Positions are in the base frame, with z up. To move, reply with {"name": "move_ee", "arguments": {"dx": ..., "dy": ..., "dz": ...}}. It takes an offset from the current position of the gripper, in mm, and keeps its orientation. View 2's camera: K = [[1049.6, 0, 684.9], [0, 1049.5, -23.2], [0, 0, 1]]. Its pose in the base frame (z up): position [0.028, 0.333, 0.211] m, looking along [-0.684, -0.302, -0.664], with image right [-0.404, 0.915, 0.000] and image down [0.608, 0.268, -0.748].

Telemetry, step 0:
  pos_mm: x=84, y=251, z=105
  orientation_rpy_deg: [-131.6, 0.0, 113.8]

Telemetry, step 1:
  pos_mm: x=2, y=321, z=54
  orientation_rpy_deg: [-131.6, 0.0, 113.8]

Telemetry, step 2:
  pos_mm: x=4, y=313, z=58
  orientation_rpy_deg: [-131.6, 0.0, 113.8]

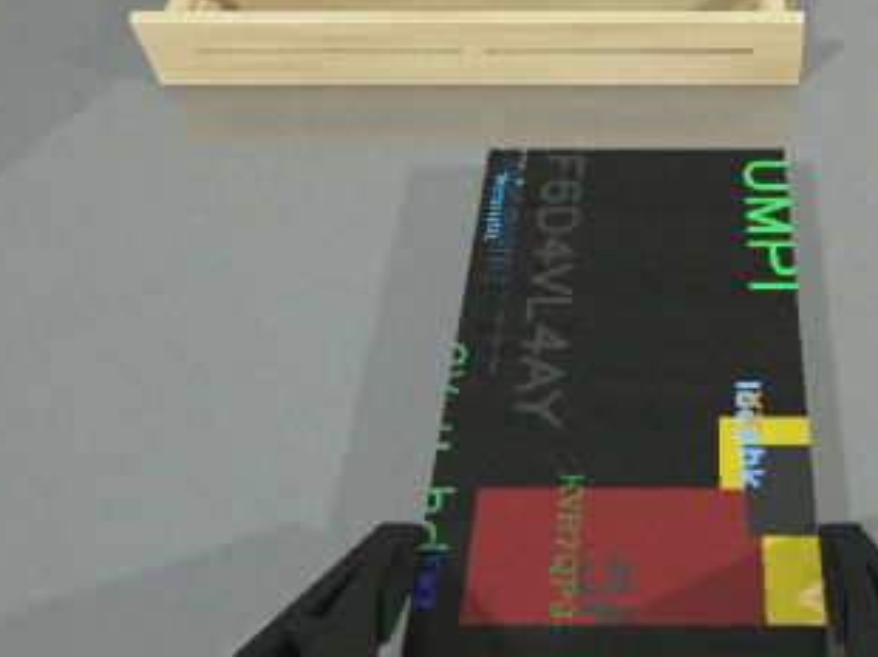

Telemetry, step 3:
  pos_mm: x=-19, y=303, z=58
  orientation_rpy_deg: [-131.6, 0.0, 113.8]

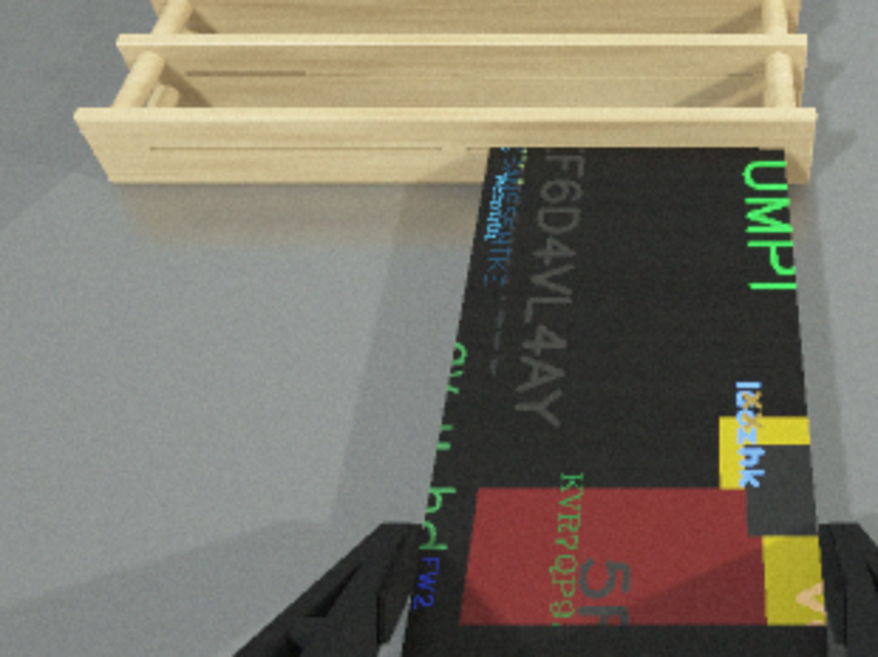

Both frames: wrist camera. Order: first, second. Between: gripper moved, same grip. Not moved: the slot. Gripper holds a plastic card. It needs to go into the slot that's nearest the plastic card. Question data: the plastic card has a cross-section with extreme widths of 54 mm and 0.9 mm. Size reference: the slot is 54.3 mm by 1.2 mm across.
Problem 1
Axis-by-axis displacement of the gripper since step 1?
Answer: x=-21, y=-18, z=4
